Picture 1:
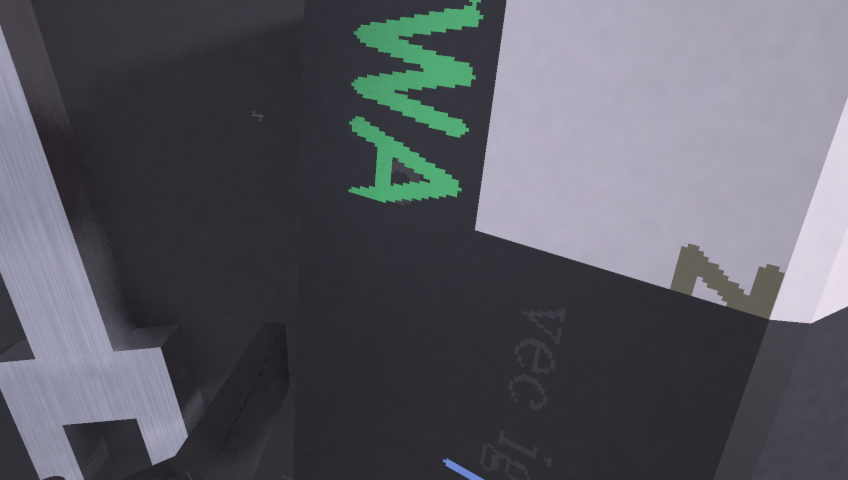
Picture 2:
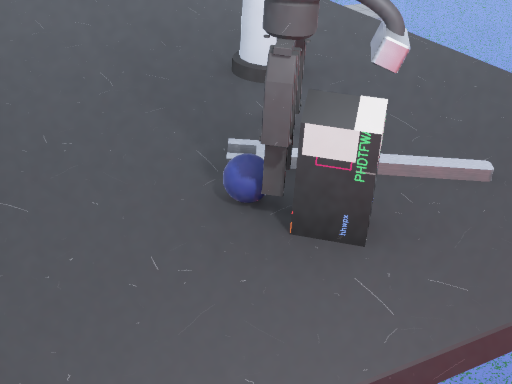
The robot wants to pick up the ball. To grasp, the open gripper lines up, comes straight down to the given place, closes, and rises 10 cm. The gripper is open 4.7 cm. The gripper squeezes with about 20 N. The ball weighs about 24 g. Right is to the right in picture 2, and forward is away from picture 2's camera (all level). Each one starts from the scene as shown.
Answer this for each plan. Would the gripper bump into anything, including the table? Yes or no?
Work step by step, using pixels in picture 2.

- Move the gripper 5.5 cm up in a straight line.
Path of the gripper's tip: (276, 180) to (281, 120)
Height above the table: 2.2 cm to 7.8 cm
Nothing is in the way.
Answer: No

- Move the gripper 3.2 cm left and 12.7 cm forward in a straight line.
Path of the gripper's tip: (276, 180) to (242, 122)
Height above the table: 2.2 cm to 2.2 cm
After 0.7 cm, a finger hits the ball at (260, 187).
Answer: Yes
